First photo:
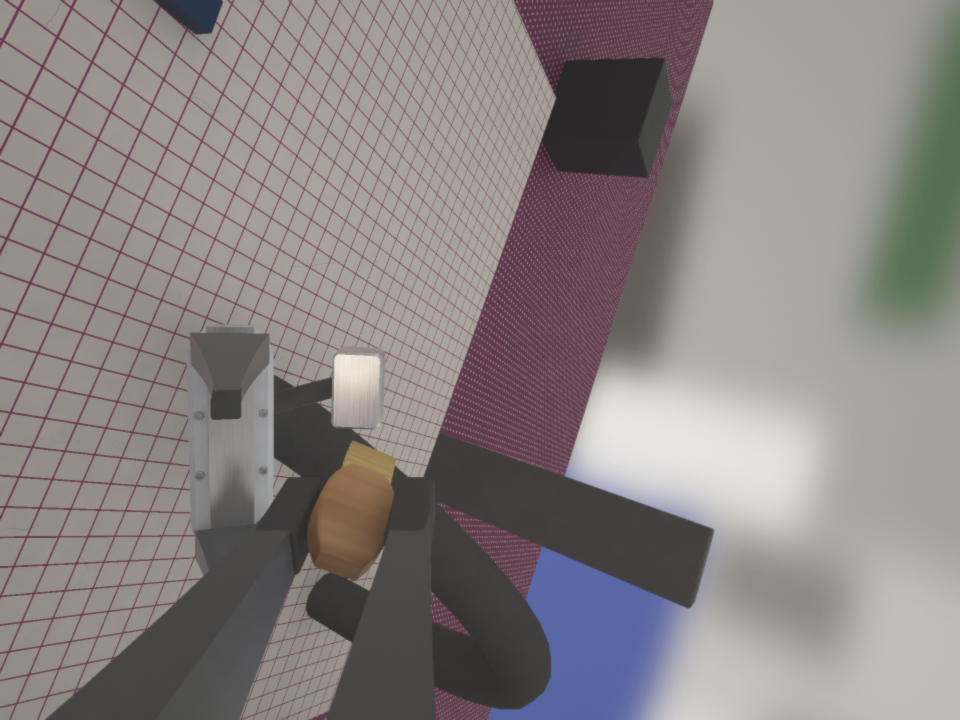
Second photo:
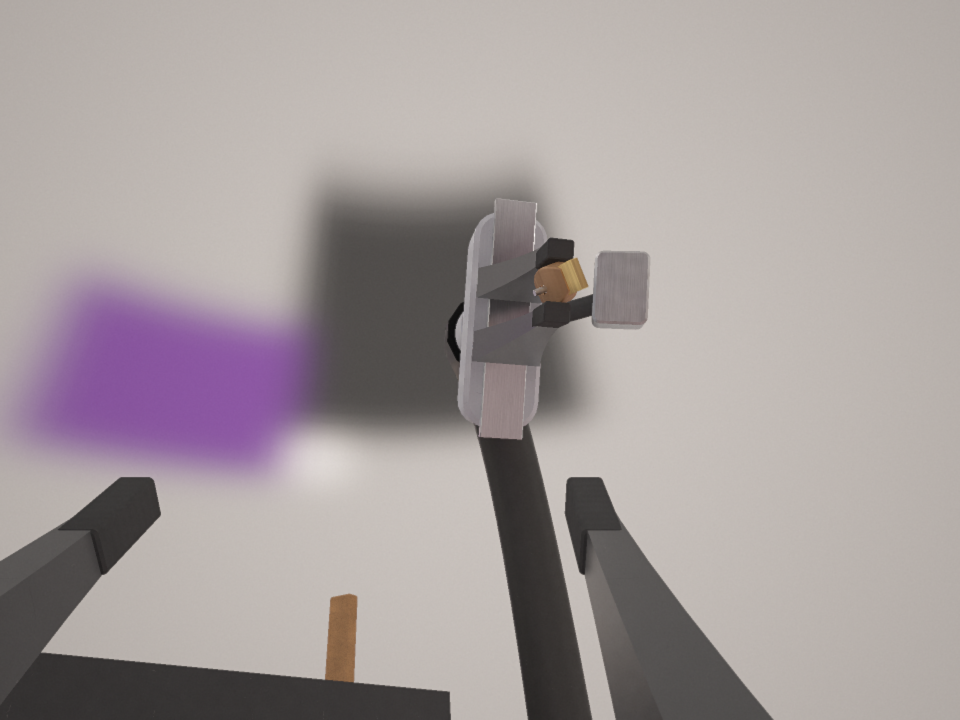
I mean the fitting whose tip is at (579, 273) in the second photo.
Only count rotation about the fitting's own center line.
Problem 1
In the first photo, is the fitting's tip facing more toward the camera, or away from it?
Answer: away
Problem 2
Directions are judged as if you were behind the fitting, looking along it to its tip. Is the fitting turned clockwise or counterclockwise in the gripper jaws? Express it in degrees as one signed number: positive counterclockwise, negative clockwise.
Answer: -27
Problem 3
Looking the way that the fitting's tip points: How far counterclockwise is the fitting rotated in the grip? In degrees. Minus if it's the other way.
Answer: -27
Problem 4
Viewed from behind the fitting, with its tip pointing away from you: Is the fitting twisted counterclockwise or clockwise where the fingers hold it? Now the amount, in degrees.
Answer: 27° clockwise
